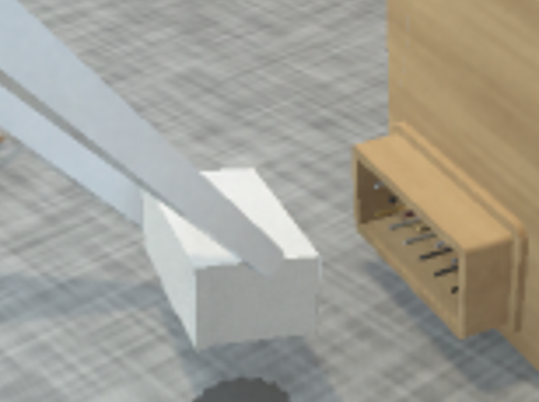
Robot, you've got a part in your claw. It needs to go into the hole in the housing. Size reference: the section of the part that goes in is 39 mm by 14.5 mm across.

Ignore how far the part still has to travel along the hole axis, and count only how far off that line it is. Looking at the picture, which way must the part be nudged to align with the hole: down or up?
Down
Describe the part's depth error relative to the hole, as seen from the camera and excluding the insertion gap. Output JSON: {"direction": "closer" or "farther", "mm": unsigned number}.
{"direction": "farther", "mm": 4.6}
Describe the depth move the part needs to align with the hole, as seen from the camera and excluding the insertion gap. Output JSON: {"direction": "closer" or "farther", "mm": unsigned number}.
{"direction": "closer", "mm": 4.6}
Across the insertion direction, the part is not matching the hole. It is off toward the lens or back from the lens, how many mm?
Back from the lens, 4.6 mm.
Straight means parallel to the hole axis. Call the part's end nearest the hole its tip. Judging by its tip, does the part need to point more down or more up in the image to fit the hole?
up
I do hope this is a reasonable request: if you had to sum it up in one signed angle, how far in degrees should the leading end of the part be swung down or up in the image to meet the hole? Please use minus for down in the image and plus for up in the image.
+10.3°
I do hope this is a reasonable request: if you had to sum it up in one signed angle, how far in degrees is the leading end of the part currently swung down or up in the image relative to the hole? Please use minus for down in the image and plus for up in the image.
-10.3°
